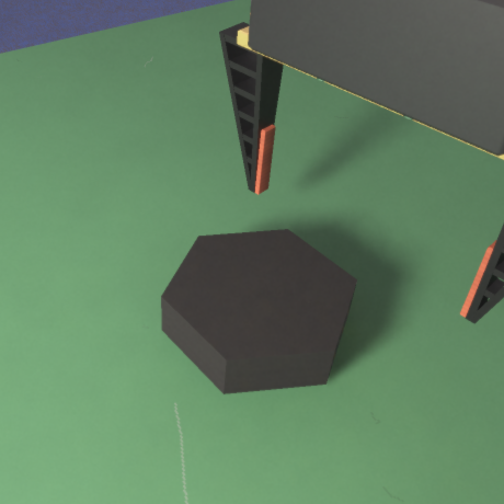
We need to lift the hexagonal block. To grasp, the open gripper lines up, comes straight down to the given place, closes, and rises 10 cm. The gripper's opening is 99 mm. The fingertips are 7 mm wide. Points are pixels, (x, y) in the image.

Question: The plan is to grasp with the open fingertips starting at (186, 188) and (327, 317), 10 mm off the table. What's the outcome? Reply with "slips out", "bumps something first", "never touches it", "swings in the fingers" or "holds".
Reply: bumps something first
